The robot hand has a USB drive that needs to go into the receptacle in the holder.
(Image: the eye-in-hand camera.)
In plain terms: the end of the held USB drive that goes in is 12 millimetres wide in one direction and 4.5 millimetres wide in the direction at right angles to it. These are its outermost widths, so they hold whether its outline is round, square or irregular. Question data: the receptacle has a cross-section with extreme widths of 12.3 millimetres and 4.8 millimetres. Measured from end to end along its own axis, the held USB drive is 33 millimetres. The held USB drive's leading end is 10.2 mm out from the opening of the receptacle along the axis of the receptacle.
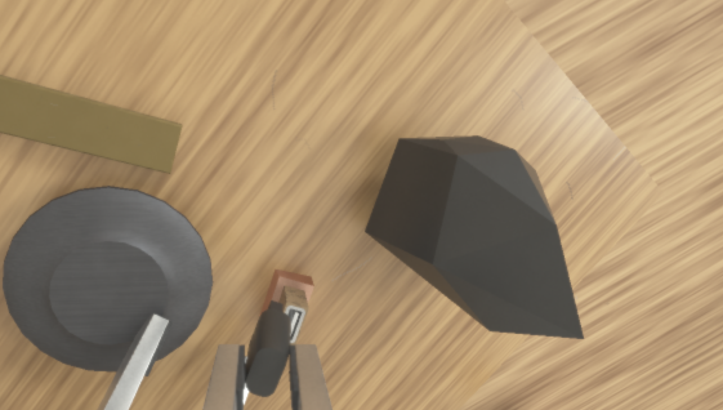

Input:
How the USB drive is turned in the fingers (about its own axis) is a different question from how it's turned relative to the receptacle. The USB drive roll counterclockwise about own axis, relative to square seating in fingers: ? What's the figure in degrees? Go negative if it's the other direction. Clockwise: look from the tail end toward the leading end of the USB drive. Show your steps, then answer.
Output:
Across its leading end, its midline runs from [265, 314] to [277, 318]
Square in the fingers, that would run from [264, 316] to [277, 316]
So it's rolled about 20° clockwise
Answer: -20

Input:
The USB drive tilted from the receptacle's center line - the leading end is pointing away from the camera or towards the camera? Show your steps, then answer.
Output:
If it were straight, the USB drive would be seen about 26° from end-on
It's seen about 28° from end-on
Its tail end leans 28 - 26 = 2° away from the camera, so its leading end points towards the camera
Answer: Towards

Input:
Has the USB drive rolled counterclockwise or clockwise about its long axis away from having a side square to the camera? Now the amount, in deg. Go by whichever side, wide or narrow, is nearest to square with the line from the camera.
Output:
14° clockwise

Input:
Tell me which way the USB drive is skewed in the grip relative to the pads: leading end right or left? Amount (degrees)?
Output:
3° right

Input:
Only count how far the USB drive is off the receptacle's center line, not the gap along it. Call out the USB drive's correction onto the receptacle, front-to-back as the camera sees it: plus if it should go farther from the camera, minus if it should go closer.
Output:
+9.1 mm

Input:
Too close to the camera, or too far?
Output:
Too close.

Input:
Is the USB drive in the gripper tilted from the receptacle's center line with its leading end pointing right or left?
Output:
Right

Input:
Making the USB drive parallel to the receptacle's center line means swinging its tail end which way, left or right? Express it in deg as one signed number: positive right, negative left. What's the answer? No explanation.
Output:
5

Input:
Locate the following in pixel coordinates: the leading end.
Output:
[271, 316]

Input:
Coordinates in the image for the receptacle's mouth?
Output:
[291, 324]

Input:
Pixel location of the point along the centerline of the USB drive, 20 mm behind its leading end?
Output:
[268, 347]

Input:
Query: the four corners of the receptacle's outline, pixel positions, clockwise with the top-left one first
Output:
[290, 308], [302, 311], [292, 340], [279, 337]

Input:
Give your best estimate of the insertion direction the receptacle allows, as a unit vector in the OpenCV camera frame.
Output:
[0.00, -0.28, 0.96]

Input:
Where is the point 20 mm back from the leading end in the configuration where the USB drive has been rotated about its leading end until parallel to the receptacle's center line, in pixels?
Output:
[273, 345]

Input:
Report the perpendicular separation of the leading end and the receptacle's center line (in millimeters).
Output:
11.3
